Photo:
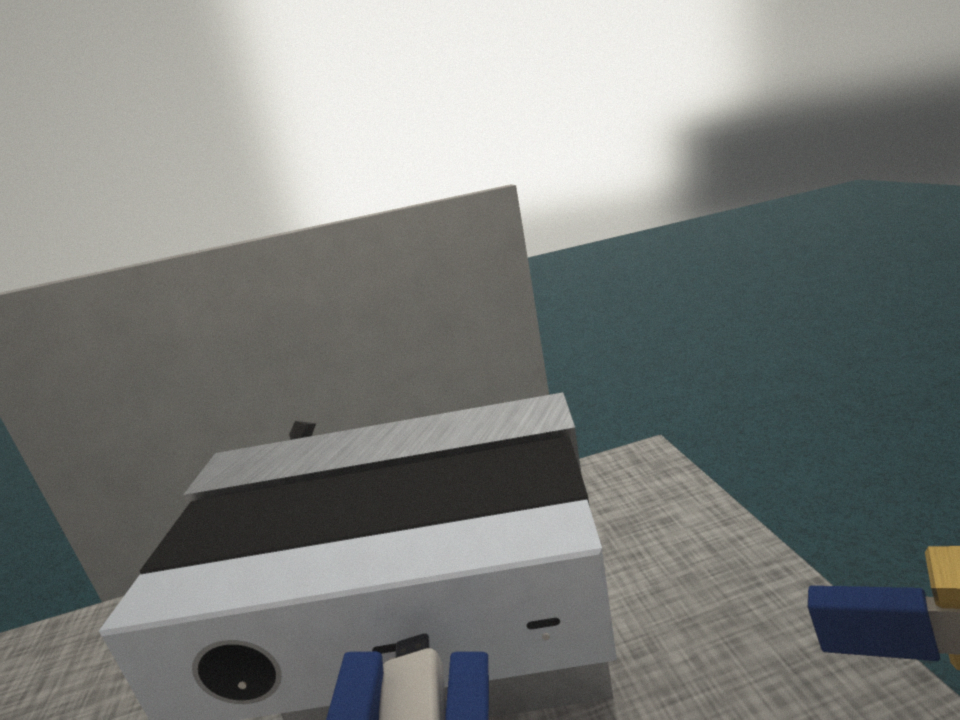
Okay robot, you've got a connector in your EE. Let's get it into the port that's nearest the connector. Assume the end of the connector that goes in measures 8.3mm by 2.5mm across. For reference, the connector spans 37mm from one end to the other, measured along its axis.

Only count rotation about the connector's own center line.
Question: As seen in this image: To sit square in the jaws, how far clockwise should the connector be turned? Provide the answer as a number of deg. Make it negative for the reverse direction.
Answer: 15.7
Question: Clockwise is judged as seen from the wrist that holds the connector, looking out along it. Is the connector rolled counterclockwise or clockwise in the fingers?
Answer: counterclockwise
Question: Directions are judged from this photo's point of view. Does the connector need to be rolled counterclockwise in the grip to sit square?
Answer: no
